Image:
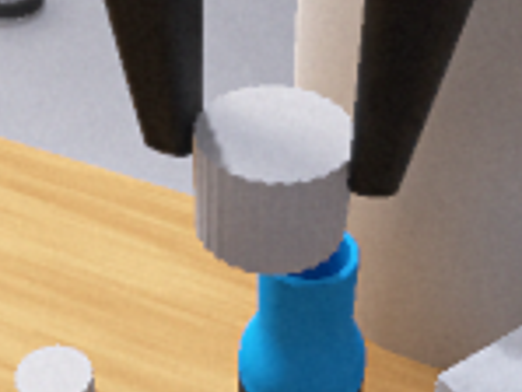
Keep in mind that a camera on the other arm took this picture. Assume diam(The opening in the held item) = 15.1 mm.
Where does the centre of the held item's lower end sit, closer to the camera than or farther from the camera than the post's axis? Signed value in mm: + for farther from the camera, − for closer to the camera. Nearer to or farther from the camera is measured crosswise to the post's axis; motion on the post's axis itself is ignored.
-5.2
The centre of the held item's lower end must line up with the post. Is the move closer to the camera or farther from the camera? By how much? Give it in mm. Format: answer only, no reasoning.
5.2 mm farther
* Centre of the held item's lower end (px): [269, 221]
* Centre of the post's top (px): [309, 250]
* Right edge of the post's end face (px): [359, 253]
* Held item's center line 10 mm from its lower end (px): [273, 162]
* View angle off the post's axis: 47.7°
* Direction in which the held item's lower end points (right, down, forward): [-0.09, 0.72, 0.69]
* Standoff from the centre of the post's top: 9.6 mm
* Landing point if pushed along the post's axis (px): [268, 274]
